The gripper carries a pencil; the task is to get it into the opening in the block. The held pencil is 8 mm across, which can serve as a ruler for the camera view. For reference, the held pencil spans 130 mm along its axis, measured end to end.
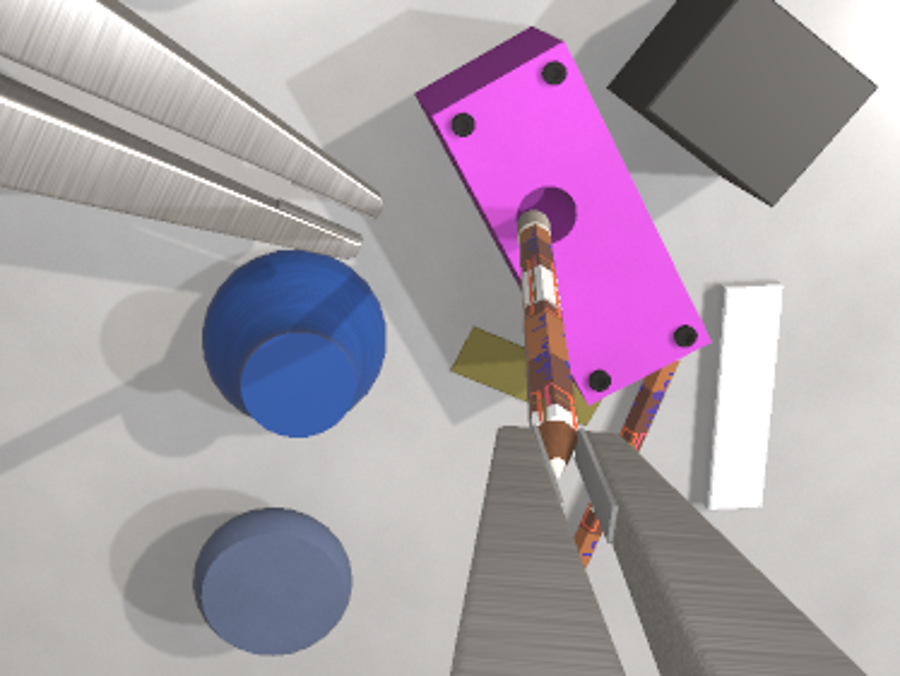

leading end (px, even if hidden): (533, 224)
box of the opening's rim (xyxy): [516, 186, 576, 244]
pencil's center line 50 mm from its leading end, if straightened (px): (589, 291)
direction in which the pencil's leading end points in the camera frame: [0.18, -0.31, 0.93]
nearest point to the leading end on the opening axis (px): (547, 216)
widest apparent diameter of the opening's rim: 62 px
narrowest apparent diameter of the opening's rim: 57 px
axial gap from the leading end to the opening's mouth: 0.8 mm
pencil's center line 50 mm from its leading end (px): (539, 289)
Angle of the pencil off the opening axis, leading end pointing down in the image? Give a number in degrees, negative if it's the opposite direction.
0.0
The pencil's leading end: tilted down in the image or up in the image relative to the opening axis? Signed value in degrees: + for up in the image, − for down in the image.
0.0
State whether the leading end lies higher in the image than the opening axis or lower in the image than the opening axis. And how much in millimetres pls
lower, 2.2 mm
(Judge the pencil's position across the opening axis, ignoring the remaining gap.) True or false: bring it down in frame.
False
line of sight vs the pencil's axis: 15.9°
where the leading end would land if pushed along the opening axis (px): (532, 224)
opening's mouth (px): (546, 215)
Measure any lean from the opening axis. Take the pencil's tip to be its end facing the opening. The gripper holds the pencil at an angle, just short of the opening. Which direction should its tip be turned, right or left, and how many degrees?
Left, 11.7 degrees
